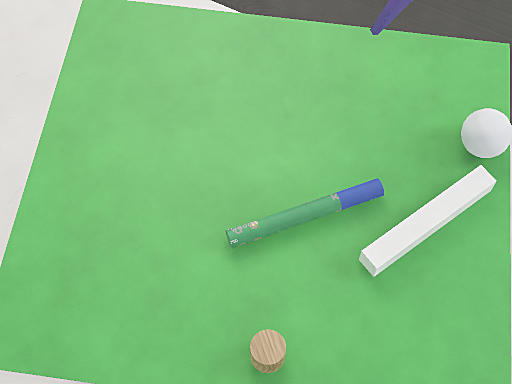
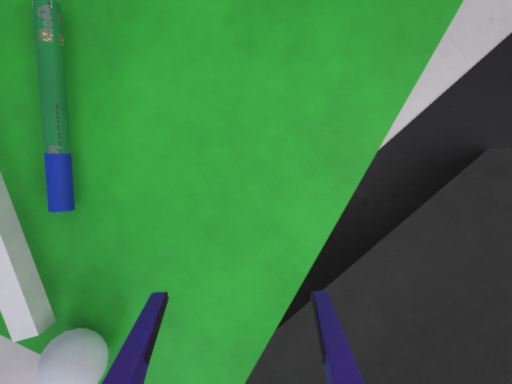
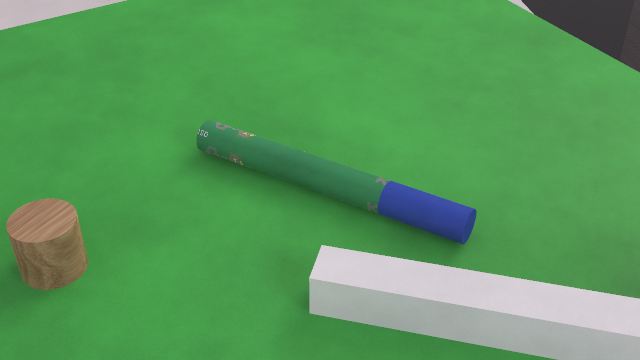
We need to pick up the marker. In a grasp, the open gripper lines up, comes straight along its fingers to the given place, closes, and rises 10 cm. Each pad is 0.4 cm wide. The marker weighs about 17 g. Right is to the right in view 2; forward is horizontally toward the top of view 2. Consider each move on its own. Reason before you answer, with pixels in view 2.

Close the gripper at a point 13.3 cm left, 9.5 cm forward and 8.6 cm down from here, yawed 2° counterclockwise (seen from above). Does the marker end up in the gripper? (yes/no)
Open fingertips: (8, 110) and (98, 105)
Their height above the table: 0.9 cm
Way in: clear.
The fingers overlap it by 0.9 cm from their tips.
Width at the pads: 1.5 cm
Once gripped, the pads press on it head-on.
Weight: about 17 g
Center of mass: (54, 110)
The pads can hold that.
Answer: yes

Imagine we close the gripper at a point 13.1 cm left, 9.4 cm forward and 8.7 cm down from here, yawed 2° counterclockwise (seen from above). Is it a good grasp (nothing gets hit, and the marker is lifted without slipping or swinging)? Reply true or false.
Open fingertips: (13, 111) and (103, 106)
Their height above the table: 0.7 cm
Way in: clear.
The fingers overlap it by 1.1 cm from their tips.
Width at the pads: 1.5 cm
Once gripped, the pads press on it head-on.
Weight: about 17 g
Center of mass: (54, 110)
The pads can hold that.
Answer: true

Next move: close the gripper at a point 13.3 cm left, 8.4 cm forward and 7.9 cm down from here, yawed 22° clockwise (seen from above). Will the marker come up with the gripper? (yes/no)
Open fingertips: (3, 106) and (92, 139)
Their height above the table: 1.6 cm
Way in: clear.
The fingers overlap it by 0.1 cm from their tips.
They meet a corner or a slope.
That's too steep for friction to hold.
Answer: no

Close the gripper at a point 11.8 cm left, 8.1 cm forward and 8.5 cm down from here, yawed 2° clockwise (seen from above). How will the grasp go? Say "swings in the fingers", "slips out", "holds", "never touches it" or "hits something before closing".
Open fingertips: (30, 127) and (120, 128)
Their height above the table: 1.0 cm
Way in: clear.
The fingers overlap it by 0.8 cm from their tips.
Width at the pads: 1.5 cm
Once gripped, the pads press on it about 15° from head-on.
Weight: about 17 g
Center of mass: (54, 110)
The pads can hold that.
Answer: holds

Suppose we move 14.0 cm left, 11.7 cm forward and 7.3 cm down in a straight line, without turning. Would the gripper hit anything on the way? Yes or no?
Path of the gripper's tip: (239, 294) to (27, 69)
Height above the table: 9.4 cm to 2.1 cm
Nothing is in the way.
Answer: No

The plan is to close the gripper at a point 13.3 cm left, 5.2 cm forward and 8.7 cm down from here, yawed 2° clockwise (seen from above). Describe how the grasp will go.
Open fingertips: (14, 169) and (102, 170)
Their height above the table: 0.8 cm
Way in: clear.
The fingers overlap it by 1.0 cm from their tips.
Width at the pads: 1.5 cm
Once gripped, the pads press on it head-on.
Weight: about 17 g
Center of mass: (54, 110)
The pads can hold that.
Answer: It's held firmly, and lifts cleanly.

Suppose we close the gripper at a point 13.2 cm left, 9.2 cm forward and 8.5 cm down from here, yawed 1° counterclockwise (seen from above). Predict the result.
Open fingertips: (9, 113) and (99, 109)
Their height above the table: 0.9 cm
Way in: clear.
The fingers overlap it by 0.8 cm from their tips.
Width at the pads: 1.5 cm
Once gripped, the pads press on it about 5° from head-on.
Weight: about 17 g
Center of mass: (54, 110)
The pads can hold that.
Answer: It's held firmly, and lifts cleanly.
